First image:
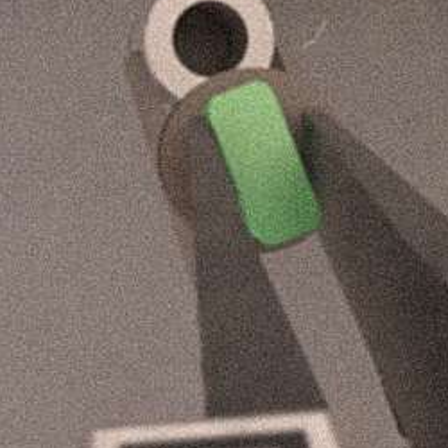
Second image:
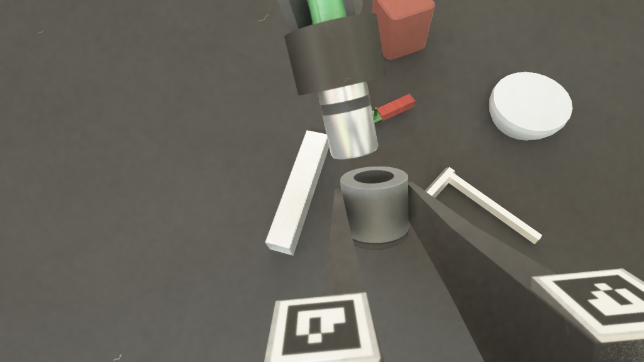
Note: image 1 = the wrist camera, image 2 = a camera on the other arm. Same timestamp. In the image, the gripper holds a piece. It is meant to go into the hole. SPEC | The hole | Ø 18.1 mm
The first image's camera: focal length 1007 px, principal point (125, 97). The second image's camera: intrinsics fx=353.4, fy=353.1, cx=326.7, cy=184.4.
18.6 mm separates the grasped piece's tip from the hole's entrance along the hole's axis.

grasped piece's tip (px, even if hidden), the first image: (228, 153)
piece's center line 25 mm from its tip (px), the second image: (341, 83)
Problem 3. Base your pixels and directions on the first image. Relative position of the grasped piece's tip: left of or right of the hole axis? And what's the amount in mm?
0.3 mm left
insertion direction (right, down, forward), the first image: [-0.13, 0.03, 0.99]
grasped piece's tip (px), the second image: (354, 152)
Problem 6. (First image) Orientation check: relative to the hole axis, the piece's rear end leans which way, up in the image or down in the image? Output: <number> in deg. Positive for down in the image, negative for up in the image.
+0.3
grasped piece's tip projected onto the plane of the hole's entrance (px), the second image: (357, 198)
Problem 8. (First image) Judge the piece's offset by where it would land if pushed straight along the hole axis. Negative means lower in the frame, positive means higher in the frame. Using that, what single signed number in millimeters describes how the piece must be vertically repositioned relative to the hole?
+25.8 mm
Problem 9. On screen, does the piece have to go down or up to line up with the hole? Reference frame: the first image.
Up
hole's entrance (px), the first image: (210, 38)
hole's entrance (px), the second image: (373, 176)
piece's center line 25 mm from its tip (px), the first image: (241, 156)
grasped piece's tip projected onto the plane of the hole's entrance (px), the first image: (209, 151)
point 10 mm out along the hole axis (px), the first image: (220, 34)
